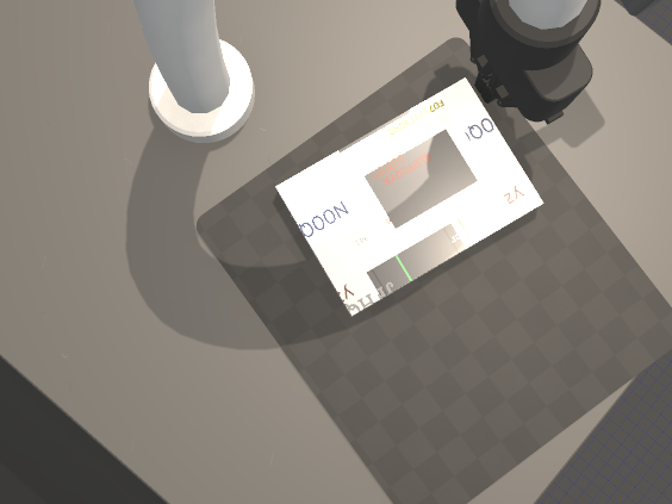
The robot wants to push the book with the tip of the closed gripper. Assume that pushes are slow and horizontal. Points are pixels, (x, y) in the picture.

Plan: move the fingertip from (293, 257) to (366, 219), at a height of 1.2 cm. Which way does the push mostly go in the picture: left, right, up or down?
right

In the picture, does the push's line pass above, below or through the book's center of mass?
Through it

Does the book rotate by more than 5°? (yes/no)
no
